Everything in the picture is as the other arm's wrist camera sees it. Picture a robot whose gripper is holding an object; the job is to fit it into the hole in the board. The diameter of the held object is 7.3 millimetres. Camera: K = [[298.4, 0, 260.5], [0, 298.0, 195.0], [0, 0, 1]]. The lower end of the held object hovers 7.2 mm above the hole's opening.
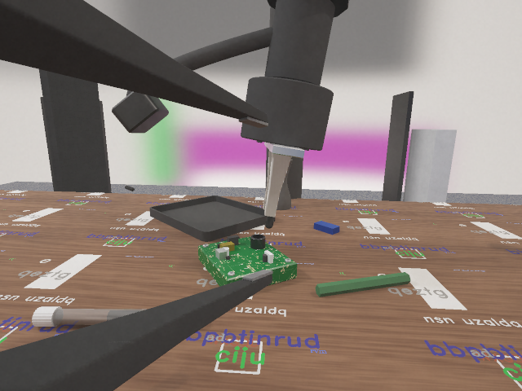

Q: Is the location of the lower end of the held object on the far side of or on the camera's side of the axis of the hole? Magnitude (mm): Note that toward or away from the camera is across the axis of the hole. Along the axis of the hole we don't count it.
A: Unclear from this view: somewhere between 5.0 mm to the camera's side and 7.0 mm to the far side. I'd look again from closer, or from another side.
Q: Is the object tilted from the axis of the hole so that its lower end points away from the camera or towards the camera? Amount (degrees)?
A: Unclear from this view: probably between 46° towards and 14° towards. I'd look again from closer, or from another side.
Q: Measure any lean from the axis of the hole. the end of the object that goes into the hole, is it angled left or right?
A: left
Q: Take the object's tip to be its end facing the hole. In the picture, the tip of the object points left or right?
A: left
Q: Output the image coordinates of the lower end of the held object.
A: (268, 228)
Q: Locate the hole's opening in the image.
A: (258, 236)
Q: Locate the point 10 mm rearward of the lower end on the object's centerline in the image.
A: (270, 217)
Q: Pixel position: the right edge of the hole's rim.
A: (263, 236)
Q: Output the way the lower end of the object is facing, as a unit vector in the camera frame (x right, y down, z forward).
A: [-0.21, 0.97, -0.09]
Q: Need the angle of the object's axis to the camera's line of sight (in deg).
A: 89
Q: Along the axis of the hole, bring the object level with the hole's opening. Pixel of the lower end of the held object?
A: (268, 235)
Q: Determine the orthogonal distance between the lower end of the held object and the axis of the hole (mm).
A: 9.5
